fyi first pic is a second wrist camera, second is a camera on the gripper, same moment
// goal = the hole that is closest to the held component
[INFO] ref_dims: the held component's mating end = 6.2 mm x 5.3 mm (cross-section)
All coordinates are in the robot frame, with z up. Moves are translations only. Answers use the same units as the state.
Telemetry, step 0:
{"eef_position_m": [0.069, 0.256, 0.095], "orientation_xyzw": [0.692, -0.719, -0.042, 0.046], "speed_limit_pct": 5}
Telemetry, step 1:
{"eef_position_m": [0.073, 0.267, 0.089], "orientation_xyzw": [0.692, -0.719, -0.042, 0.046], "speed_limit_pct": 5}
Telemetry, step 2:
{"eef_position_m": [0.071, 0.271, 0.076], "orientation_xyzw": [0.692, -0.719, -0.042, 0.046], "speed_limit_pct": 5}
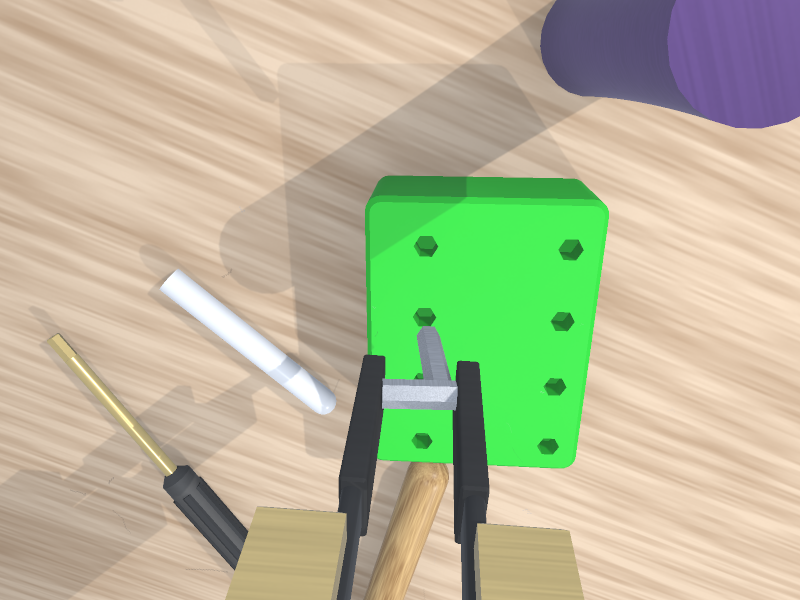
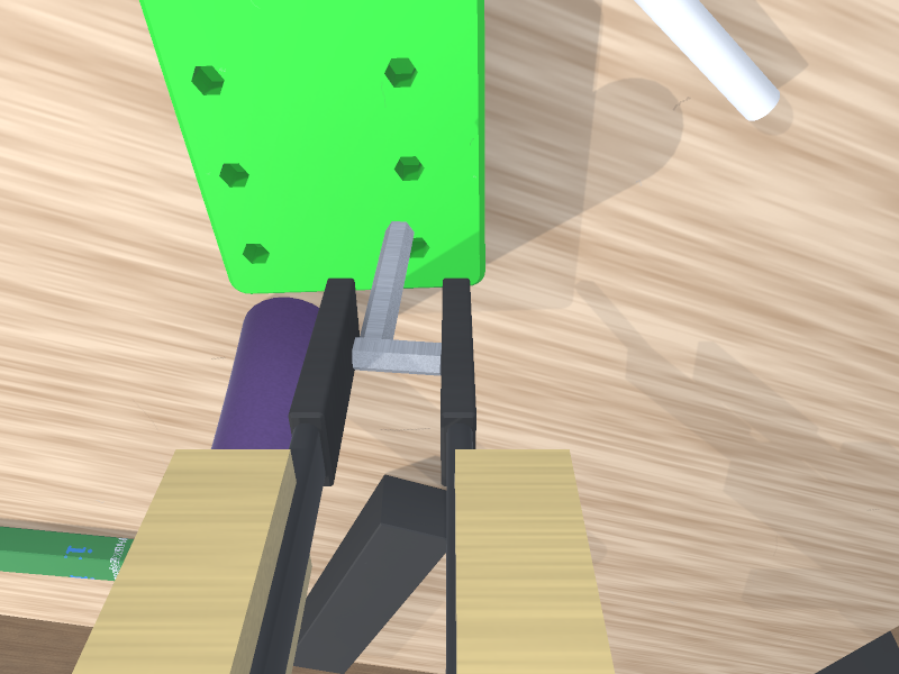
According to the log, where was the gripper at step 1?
[0.073, 0.267, 0.089]
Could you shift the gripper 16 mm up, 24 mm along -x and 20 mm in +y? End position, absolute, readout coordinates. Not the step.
[0.047, 0.291, 0.092]
